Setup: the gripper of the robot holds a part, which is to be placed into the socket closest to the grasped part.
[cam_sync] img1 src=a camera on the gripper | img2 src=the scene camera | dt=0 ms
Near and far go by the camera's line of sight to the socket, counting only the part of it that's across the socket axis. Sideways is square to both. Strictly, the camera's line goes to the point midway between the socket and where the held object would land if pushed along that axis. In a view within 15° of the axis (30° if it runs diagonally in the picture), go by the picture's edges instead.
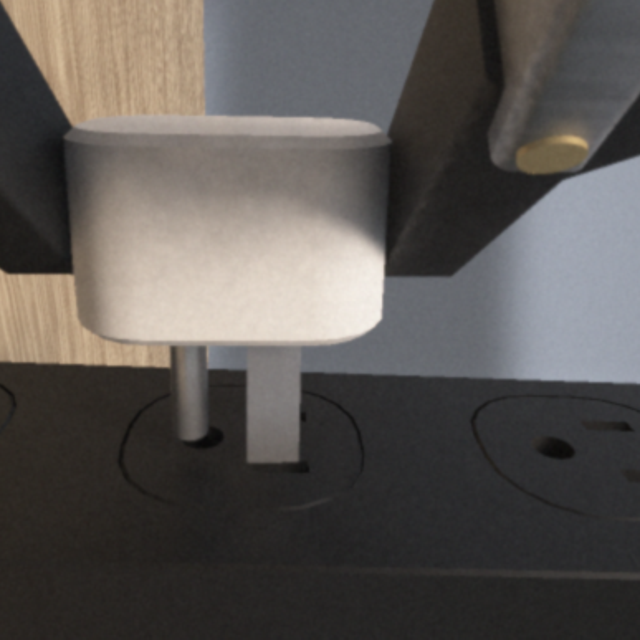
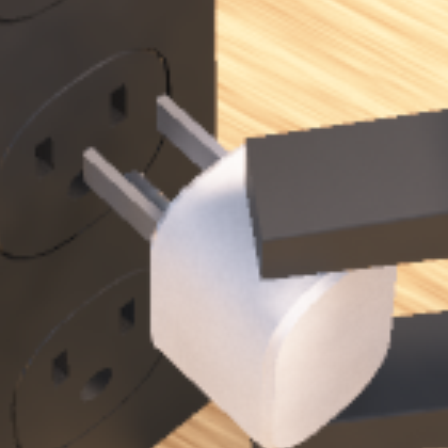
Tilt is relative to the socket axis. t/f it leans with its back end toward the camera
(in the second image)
false
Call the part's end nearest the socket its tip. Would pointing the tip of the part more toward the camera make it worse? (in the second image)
Yes
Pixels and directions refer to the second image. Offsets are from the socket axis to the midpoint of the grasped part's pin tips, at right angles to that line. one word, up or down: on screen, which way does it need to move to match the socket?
down
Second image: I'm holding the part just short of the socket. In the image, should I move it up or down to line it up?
down
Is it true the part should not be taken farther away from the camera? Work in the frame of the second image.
Yes
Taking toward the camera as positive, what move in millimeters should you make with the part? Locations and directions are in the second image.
3 mm
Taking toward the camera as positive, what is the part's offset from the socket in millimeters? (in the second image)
-3 mm
